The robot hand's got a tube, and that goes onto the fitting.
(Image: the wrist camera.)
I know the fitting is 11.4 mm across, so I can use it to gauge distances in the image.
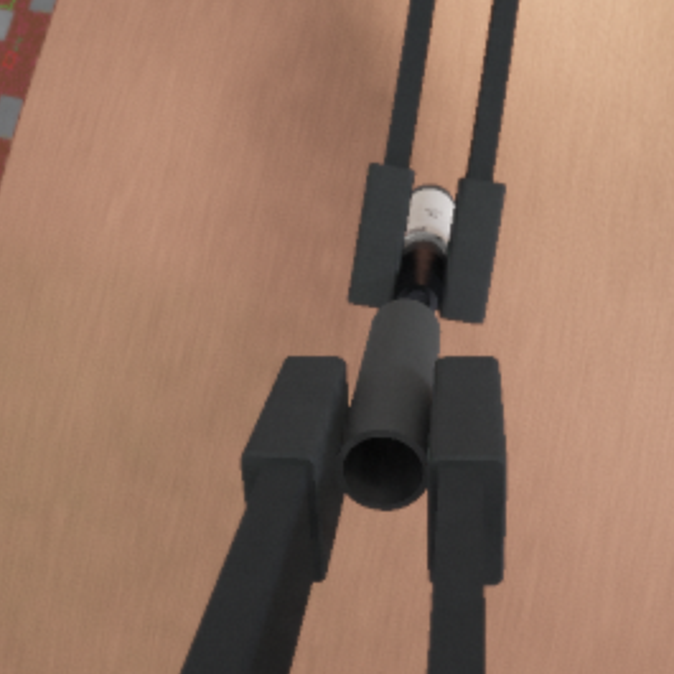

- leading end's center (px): [405, 331]
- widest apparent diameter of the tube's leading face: 70 px
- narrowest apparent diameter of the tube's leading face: 64 px
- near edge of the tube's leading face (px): [410, 298]
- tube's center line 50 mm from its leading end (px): [385, 457]
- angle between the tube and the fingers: 0°
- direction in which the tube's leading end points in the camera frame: [0.09, -0.23, 0.97]
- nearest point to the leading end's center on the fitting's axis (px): [413, 330]
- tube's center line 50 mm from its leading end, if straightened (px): [385, 457]

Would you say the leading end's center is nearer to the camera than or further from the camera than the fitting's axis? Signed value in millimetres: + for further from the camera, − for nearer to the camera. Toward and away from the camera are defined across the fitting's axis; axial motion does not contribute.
0.4
